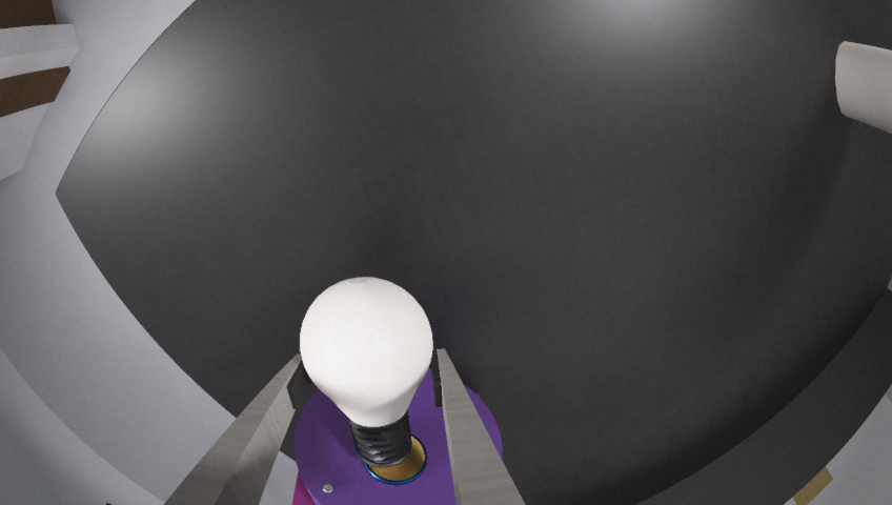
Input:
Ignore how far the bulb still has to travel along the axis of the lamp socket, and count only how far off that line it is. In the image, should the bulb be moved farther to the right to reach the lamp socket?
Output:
Yes
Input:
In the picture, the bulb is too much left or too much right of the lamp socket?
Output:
Too much left
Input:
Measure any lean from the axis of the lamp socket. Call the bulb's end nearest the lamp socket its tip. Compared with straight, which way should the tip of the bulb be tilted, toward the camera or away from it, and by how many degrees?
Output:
Away from the camera, 16°
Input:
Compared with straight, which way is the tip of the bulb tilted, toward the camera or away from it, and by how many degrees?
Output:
Toward the camera, 16°
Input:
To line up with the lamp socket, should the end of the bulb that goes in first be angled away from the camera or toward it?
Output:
away
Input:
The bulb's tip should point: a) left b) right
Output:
a
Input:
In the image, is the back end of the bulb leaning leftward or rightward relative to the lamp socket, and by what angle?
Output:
Leftward, 8°
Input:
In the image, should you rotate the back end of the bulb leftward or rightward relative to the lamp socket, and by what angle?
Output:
Rightward, 8°
